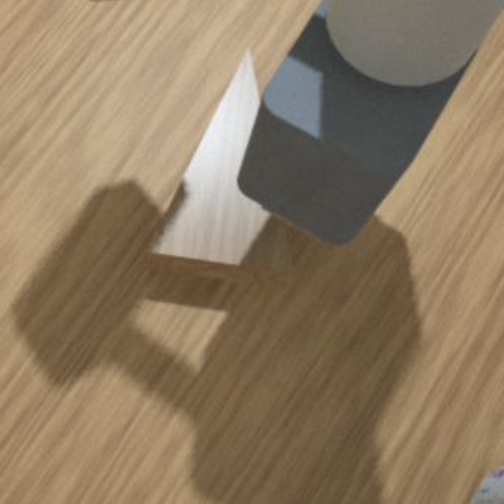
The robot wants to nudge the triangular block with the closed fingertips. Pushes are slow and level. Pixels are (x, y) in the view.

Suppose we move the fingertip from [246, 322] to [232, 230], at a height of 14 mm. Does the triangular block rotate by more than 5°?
No
